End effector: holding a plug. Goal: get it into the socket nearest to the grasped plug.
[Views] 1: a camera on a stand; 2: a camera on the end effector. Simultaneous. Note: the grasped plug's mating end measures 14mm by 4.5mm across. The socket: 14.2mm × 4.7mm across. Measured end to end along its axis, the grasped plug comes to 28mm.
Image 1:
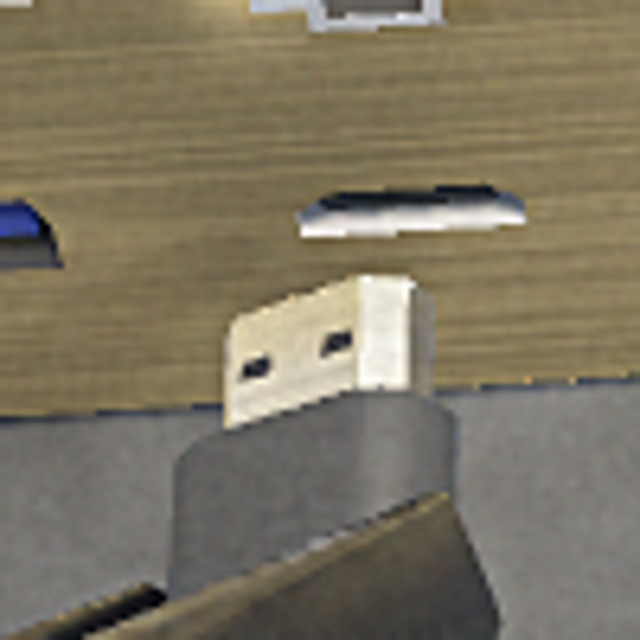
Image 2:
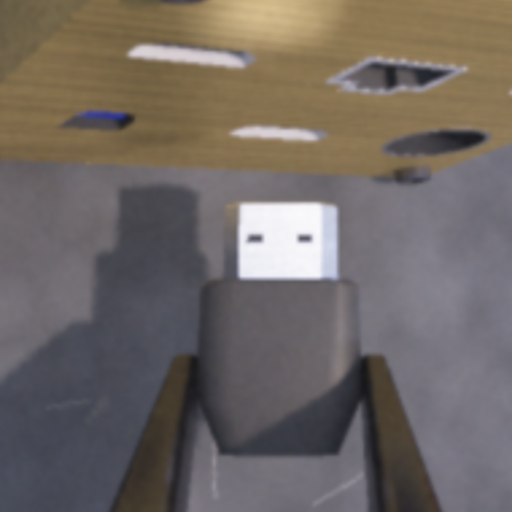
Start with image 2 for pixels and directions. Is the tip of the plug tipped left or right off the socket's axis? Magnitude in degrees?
right, 5°

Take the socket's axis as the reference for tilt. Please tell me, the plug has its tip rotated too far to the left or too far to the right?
Too far to the right.

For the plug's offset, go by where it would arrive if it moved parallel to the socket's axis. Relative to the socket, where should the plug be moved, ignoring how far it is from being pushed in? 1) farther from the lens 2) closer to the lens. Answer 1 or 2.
1

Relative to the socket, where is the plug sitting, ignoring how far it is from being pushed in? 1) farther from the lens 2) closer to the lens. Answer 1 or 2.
2

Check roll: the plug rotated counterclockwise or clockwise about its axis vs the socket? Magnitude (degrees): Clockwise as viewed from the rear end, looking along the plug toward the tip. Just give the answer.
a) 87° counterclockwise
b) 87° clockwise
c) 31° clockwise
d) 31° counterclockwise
d

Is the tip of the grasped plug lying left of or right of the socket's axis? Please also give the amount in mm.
left, 1.1 mm

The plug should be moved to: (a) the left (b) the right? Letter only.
b
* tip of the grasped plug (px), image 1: [321, 309]
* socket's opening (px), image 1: [410, 210]
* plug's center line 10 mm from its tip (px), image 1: [315, 453]
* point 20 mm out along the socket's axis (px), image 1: [420, 480]
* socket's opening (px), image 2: [283, 133]
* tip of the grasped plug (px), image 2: [280, 205]
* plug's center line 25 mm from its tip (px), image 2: [279, 429]
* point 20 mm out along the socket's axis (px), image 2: [295, 287]
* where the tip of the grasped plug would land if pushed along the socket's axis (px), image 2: [273, 118]
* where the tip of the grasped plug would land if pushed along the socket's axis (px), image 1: [317, 158]
